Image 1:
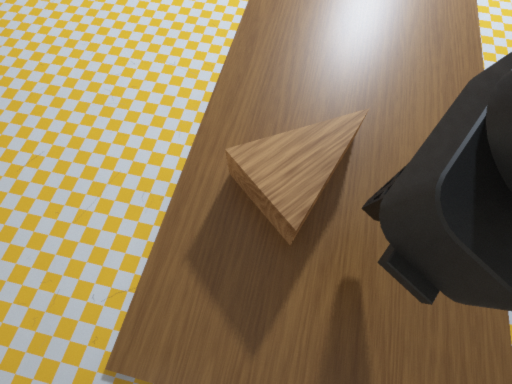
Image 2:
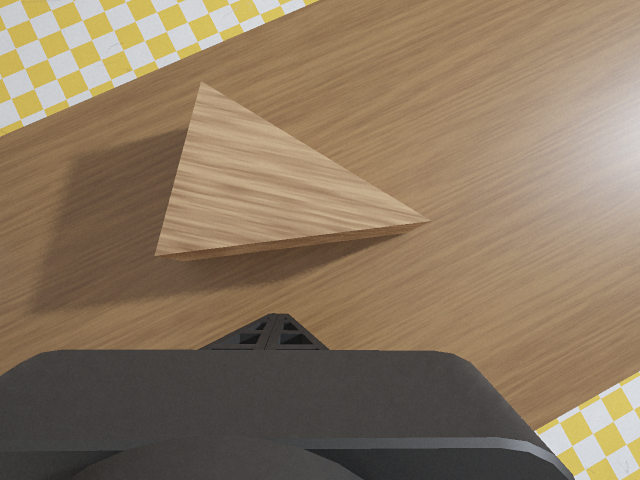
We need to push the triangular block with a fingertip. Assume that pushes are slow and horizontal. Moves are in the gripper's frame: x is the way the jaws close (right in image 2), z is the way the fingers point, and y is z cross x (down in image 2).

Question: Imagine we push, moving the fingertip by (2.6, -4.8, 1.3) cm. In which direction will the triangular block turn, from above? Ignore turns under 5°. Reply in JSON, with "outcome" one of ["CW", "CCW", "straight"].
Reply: {"outcome": "CCW"}
